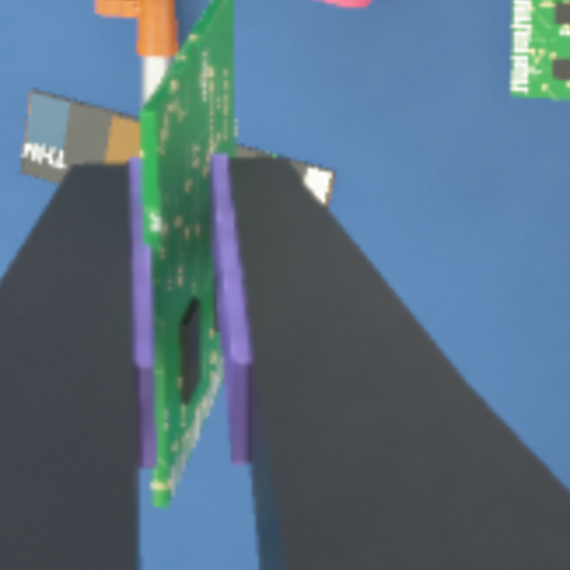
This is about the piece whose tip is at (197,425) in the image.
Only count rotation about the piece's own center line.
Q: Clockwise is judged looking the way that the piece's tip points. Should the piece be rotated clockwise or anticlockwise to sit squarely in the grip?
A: anticlockwise
